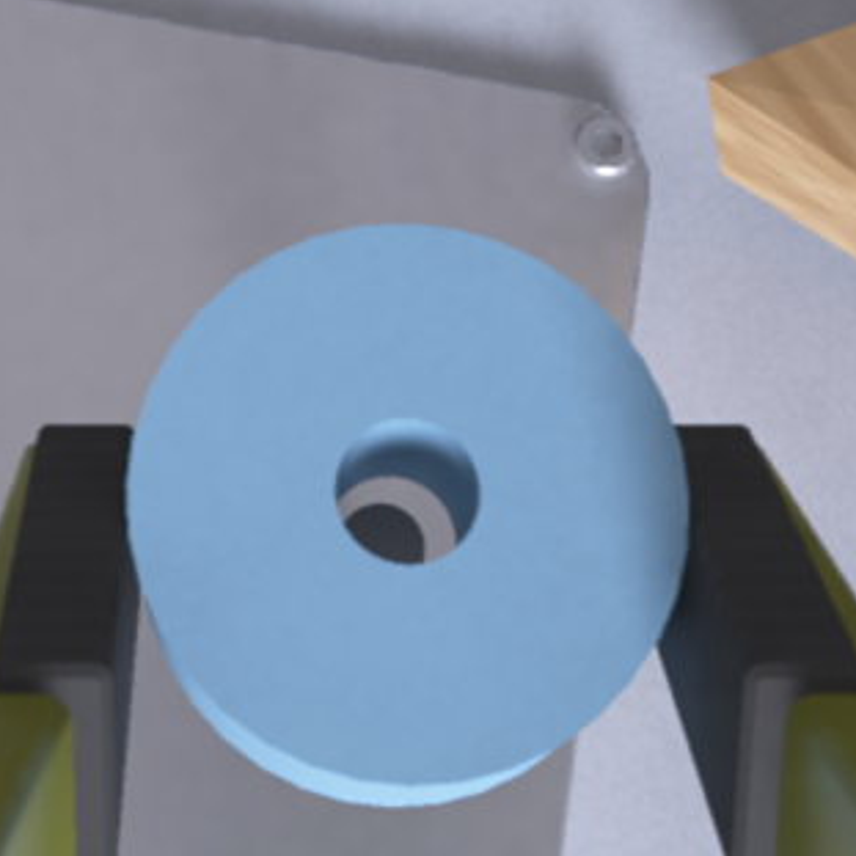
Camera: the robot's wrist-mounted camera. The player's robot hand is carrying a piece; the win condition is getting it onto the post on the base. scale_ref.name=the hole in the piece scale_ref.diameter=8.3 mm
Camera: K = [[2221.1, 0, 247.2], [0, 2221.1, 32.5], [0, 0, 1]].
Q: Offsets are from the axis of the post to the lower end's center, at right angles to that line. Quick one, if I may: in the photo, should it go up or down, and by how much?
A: Up, 1 mm
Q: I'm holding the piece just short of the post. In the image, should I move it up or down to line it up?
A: up
